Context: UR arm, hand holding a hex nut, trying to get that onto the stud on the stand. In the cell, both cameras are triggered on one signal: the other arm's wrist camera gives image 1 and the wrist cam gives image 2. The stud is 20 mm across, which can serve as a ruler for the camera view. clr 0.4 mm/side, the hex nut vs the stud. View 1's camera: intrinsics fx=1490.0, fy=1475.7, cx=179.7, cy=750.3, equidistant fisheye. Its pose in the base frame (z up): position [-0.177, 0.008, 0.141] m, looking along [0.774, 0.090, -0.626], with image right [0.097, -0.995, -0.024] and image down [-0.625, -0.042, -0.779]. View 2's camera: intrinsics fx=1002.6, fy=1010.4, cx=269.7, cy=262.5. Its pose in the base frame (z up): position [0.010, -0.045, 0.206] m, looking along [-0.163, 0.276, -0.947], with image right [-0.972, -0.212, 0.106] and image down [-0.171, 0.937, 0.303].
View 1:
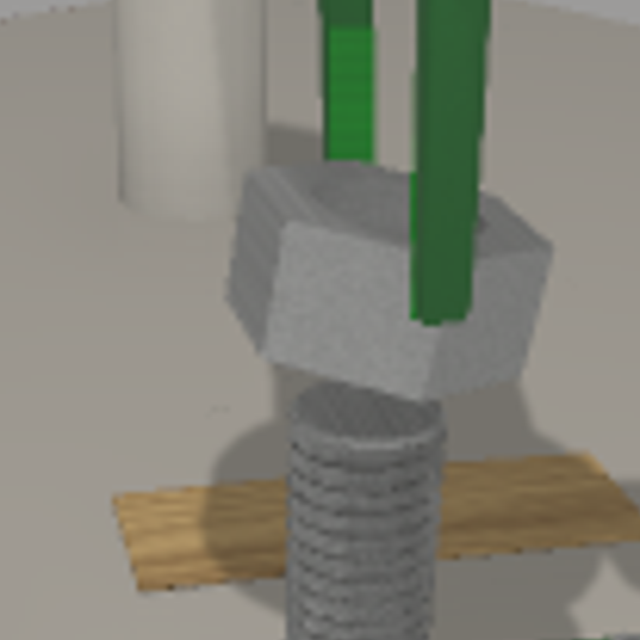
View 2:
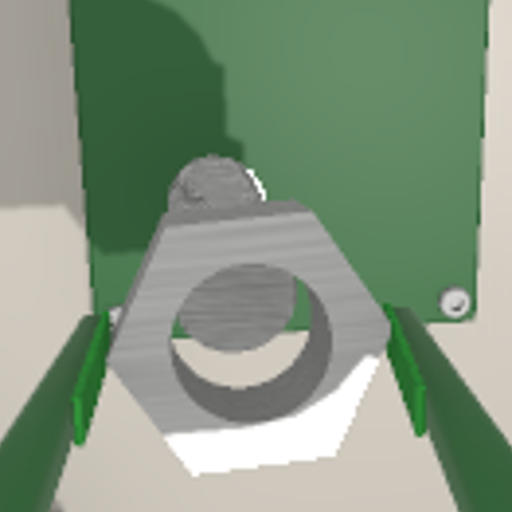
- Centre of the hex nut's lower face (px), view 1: x=371, y=337
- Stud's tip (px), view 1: x=368, y=407
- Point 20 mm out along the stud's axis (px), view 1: x=374, y=255
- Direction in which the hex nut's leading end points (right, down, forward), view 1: [-0.13, 0.78, 0.62]
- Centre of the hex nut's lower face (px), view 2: x=240, y=317
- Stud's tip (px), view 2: x=235, y=295
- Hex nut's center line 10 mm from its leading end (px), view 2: x=246, y=332
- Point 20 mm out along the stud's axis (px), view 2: x=246, y=345
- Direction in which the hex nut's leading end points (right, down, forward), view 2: [-0.12, -0.15, 0.98]
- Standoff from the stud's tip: 9.4 mm
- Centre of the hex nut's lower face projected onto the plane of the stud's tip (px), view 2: x=235, y=295
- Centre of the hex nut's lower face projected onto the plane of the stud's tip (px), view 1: x=368, y=407
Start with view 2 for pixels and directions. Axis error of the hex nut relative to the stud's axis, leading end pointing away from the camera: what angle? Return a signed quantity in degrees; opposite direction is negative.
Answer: 8.6
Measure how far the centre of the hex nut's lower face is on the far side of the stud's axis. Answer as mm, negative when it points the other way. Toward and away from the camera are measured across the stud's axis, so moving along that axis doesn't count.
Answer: 0.0
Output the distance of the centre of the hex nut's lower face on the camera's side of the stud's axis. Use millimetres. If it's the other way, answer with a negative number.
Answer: 0.0
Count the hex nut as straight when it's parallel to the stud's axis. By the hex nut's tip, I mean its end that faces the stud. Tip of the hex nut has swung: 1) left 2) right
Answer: 1
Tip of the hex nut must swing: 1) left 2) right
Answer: 2
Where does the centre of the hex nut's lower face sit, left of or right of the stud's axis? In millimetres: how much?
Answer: 0.0 mm
